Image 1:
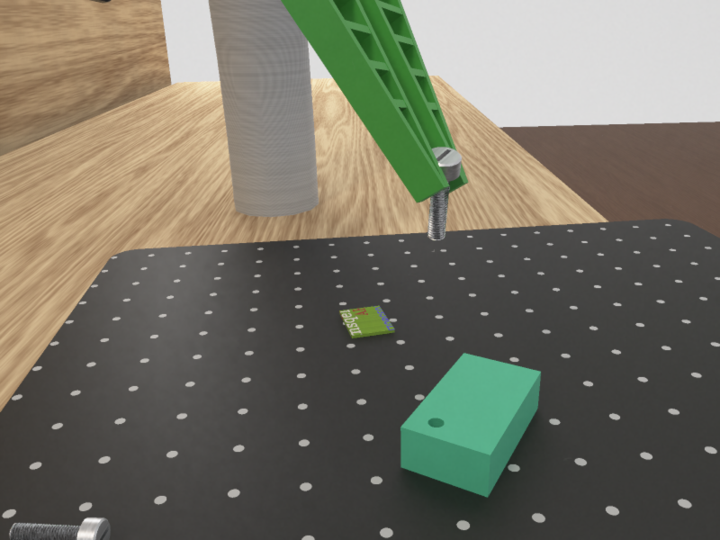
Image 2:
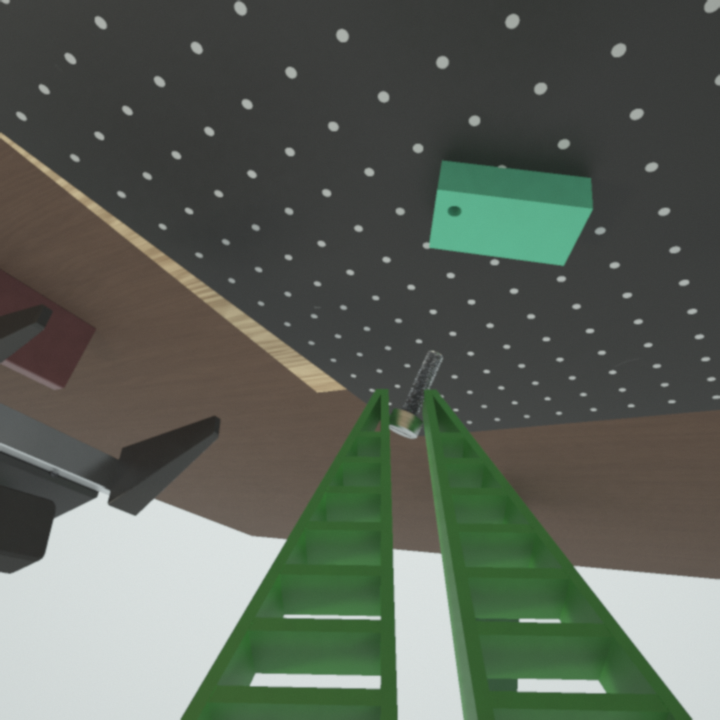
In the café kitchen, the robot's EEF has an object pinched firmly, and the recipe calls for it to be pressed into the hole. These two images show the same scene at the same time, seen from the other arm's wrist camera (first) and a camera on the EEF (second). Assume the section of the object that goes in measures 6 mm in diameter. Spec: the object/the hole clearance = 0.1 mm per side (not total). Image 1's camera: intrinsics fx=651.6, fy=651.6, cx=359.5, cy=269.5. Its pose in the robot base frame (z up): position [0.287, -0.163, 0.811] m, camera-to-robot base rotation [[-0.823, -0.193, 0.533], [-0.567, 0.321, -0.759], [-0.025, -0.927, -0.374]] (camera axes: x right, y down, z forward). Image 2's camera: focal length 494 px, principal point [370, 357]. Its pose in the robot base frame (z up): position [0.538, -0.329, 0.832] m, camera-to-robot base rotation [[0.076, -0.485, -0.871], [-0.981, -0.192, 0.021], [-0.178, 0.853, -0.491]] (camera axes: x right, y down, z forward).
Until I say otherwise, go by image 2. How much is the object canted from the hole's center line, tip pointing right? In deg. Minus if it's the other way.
15.5
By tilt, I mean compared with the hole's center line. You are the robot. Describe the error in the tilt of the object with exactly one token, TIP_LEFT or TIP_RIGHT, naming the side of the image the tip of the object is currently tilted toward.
TIP_RIGHT
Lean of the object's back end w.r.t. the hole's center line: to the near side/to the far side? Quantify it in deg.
far side, 9.5°
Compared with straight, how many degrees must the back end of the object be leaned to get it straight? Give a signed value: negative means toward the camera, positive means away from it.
-9.5°
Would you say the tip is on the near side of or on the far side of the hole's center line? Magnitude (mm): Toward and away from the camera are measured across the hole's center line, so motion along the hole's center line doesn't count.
near side, 1.5 mm
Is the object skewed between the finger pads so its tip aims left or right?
right
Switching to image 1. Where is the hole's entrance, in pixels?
[436, 422]
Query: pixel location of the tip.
[436, 235]
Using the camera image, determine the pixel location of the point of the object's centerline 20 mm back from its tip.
[440, 185]
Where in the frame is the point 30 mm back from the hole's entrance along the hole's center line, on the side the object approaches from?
[437, 353]
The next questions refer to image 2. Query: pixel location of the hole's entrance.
[454, 211]
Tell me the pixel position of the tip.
[435, 354]
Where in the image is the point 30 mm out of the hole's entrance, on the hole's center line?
[447, 263]
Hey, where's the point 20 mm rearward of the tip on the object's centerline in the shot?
[413, 403]
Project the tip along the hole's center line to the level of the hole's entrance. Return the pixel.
[454, 208]
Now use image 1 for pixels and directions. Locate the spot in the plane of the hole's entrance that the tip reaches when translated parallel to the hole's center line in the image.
[432, 421]
